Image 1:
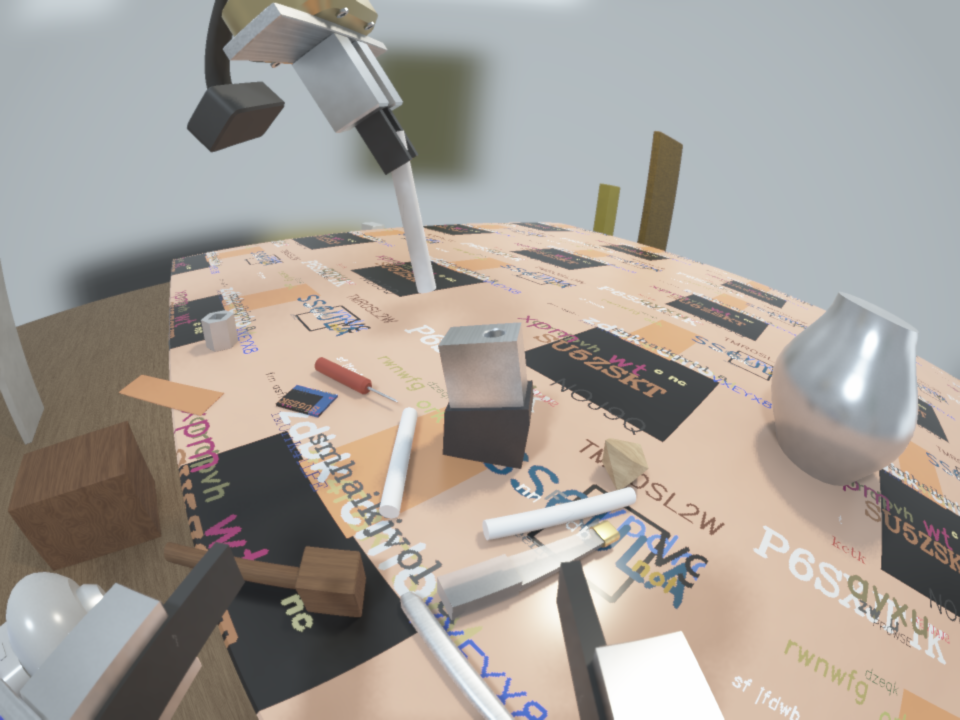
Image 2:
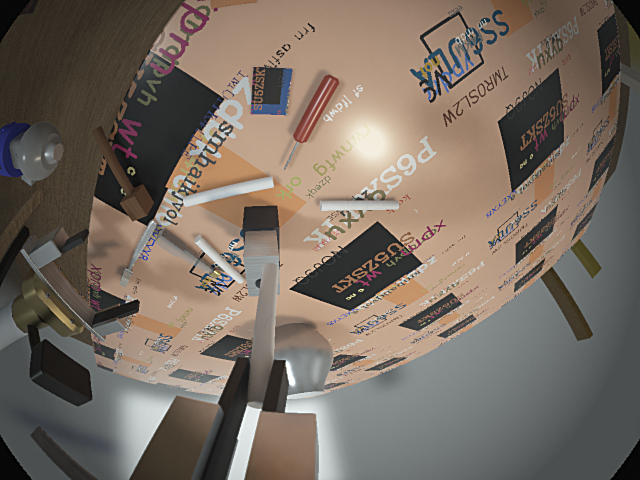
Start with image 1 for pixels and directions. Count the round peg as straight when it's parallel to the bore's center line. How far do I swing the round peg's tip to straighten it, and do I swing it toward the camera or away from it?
6.8°, toward the camera

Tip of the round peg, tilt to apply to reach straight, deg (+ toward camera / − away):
6.8°

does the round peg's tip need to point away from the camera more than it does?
no

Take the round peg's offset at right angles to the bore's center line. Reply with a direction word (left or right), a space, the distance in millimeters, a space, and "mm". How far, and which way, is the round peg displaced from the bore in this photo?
left 27.3 mm

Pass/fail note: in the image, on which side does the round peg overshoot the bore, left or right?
Left

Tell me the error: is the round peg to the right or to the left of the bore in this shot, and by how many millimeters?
To the left, 27.3 millimeters

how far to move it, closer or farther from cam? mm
closer, 14.1 mm

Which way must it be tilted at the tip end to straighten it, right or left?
left

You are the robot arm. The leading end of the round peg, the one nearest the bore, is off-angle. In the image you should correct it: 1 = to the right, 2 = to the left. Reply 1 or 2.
2

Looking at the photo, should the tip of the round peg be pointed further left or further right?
It should be pointed further left.
